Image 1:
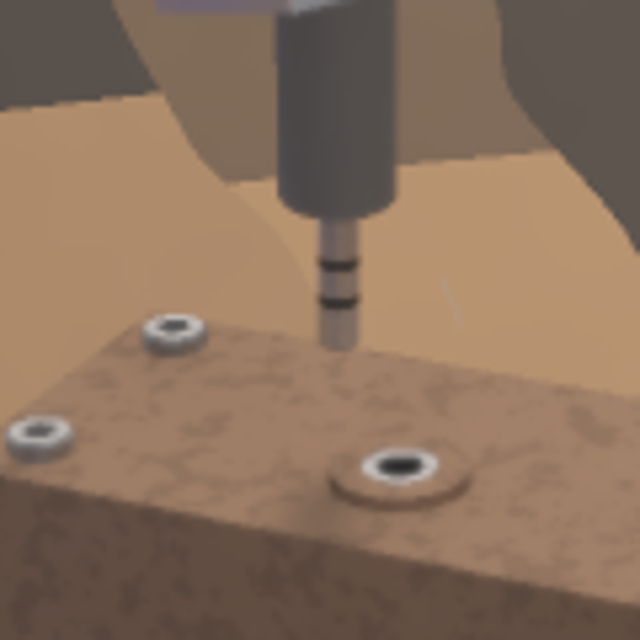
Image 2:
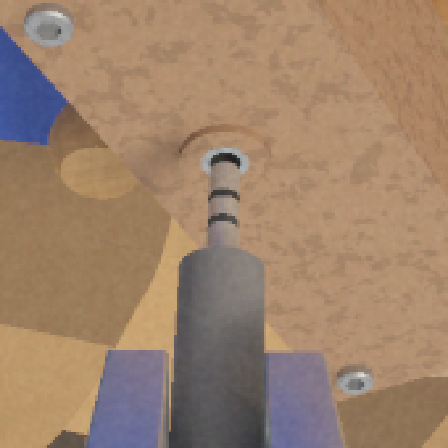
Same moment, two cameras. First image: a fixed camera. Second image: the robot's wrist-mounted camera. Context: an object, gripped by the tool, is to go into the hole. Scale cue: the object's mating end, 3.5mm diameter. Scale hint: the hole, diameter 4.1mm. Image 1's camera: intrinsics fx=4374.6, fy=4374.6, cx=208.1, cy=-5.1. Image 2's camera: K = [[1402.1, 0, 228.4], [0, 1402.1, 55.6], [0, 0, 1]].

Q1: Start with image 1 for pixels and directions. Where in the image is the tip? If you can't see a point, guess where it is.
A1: (339, 345)
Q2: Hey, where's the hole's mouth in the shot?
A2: (400, 466)
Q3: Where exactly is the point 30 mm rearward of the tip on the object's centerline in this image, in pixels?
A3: (336, 13)
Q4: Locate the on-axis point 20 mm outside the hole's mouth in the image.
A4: (391, 238)
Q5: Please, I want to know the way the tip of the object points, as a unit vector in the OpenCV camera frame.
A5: [0.02, 0.91, 0.42]
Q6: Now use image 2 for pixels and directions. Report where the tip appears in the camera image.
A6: (224, 167)
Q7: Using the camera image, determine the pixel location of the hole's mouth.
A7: (225, 163)
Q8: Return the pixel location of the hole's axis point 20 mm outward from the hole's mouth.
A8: (224, 293)
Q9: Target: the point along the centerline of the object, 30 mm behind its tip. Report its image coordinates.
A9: (217, 402)
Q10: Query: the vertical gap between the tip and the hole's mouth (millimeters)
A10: 7.8 mm
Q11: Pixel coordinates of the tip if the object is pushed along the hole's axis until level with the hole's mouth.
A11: (225, 118)
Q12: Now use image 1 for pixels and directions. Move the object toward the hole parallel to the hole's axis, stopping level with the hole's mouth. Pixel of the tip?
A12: (343, 431)
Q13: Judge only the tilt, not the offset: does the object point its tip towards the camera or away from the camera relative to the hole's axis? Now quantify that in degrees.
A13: Away, 4.9 deg
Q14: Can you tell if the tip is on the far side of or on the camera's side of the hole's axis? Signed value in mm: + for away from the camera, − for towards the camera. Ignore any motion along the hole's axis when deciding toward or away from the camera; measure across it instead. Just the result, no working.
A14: 6.8
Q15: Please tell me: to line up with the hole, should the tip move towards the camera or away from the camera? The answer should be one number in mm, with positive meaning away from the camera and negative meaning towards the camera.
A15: -6.8
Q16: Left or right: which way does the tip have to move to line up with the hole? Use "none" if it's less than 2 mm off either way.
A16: Right
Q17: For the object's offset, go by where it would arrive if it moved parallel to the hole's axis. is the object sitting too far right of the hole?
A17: no
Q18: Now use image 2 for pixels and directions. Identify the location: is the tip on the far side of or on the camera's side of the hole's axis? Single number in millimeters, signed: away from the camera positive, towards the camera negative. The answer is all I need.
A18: -8.2
